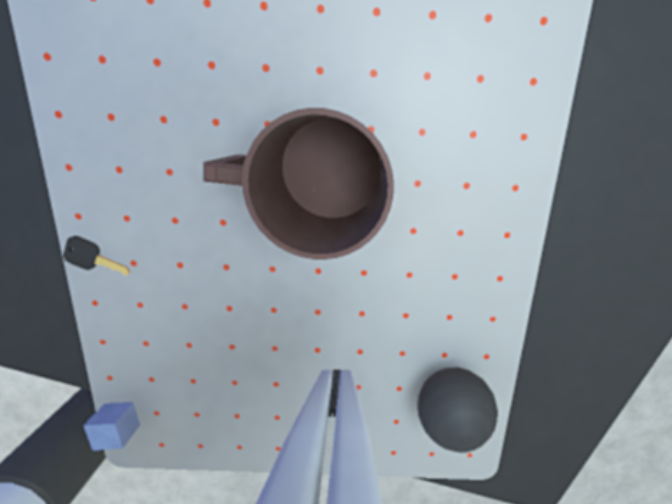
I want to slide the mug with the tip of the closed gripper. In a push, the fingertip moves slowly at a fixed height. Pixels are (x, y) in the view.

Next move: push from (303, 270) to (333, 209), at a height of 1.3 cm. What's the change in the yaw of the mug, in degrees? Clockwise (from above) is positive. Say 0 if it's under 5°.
-18
